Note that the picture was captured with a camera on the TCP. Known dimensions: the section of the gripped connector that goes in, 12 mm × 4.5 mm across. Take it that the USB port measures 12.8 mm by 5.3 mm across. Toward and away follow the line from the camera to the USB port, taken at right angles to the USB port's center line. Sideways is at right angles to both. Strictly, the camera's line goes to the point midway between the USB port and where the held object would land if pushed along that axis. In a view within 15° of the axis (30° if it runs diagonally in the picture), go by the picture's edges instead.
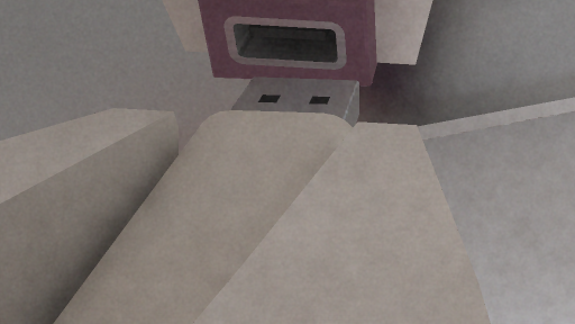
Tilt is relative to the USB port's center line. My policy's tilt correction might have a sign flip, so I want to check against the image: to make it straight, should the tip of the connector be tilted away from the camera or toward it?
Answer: The tip should be tilted toward the camera.
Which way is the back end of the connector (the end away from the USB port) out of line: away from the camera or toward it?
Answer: Toward it
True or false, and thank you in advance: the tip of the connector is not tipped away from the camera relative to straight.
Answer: False
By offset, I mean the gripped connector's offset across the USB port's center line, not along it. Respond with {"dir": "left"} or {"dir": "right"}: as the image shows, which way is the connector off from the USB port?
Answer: {"dir": "right"}
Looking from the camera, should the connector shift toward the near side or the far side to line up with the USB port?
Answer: Far side
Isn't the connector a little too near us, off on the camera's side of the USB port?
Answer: Yes
